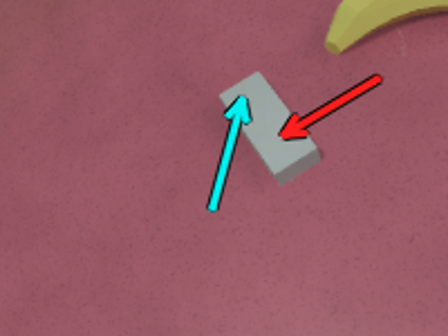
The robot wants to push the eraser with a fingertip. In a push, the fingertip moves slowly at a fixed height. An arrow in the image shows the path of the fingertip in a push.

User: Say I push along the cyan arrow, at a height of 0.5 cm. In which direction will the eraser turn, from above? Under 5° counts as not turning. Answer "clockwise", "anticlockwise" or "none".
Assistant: clockwise
